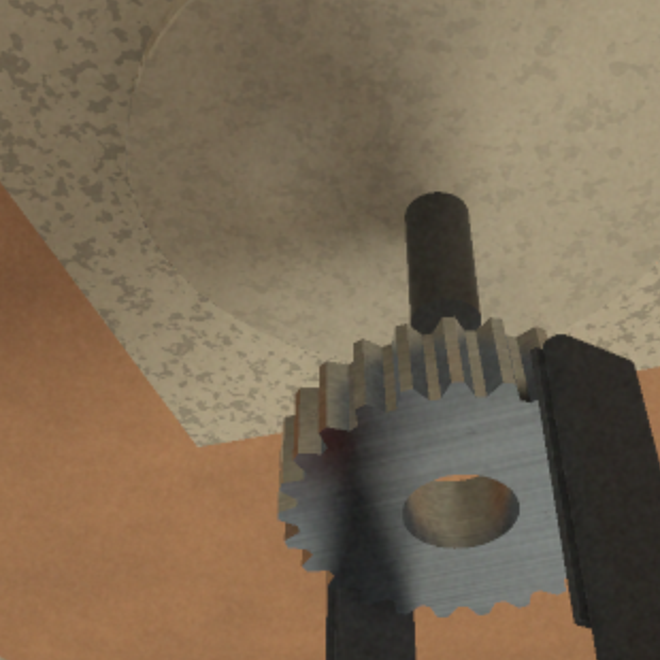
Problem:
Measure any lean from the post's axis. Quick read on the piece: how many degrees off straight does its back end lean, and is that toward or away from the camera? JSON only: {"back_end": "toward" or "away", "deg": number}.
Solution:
{"back_end": "toward", "deg": 8}
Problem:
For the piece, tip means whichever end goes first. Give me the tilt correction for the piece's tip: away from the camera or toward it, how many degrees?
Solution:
Toward the camera, 8°
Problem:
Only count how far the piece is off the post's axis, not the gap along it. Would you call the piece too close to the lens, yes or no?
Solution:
Yes
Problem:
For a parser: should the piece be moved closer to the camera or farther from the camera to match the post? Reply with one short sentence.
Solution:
It should be moved farther from the camera.
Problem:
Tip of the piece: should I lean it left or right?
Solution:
Right.
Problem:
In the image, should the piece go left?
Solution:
No
